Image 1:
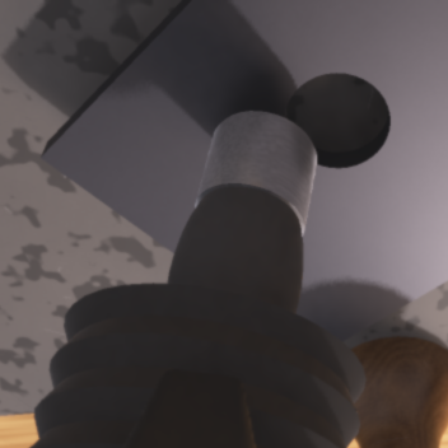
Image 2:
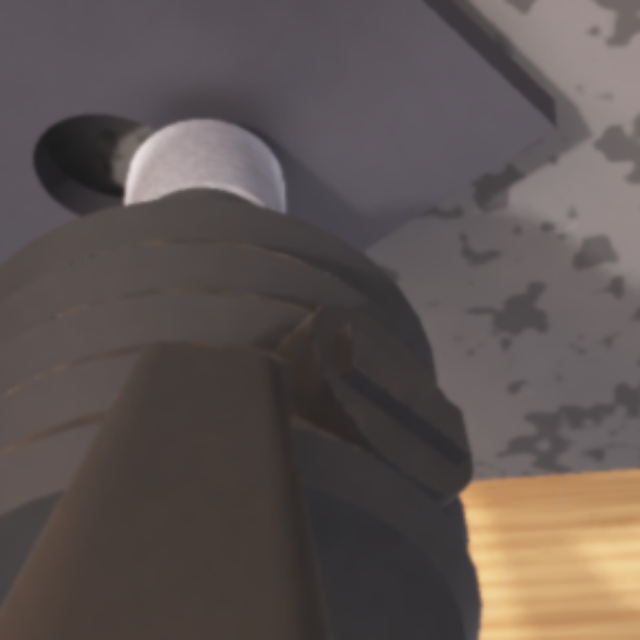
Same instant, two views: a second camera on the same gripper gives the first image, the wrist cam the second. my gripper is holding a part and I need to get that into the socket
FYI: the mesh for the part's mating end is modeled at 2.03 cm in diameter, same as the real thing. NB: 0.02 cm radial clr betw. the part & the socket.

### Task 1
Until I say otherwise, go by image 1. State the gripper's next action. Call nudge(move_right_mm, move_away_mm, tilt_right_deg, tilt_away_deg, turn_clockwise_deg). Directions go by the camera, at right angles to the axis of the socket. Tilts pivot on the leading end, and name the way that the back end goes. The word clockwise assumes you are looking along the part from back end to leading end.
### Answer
nudge(13.6, -3.6, 6, -15, 0)
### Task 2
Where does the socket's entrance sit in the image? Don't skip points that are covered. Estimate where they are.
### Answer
[337, 123]
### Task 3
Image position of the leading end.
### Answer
[265, 148]
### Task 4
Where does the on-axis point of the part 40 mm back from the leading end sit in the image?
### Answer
[225, 330]
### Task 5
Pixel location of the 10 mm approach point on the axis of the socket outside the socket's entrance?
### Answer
[337, 153]
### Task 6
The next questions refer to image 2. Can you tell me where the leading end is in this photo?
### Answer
[207, 186]
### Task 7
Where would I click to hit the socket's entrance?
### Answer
[111, 172]
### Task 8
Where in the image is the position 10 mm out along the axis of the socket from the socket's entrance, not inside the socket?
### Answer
[99, 225]
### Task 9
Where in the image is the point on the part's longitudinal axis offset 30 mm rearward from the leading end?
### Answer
[202, 316]
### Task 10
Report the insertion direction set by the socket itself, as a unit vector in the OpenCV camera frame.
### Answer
[-0.01, -0.78, 0.62]
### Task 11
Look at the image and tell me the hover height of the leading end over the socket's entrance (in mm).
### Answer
5 mm
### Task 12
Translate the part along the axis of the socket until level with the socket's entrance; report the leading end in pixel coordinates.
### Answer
[211, 160]
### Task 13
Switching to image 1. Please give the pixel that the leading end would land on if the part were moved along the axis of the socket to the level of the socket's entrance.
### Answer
[267, 133]
